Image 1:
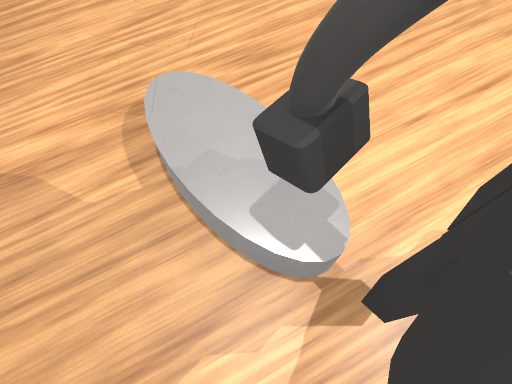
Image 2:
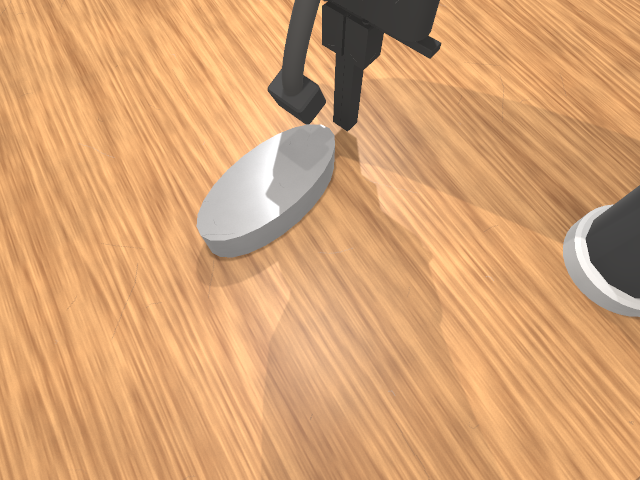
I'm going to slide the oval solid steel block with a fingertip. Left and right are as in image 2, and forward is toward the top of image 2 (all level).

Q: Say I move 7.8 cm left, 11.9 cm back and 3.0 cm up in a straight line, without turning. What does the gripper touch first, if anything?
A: The oval solid steel block
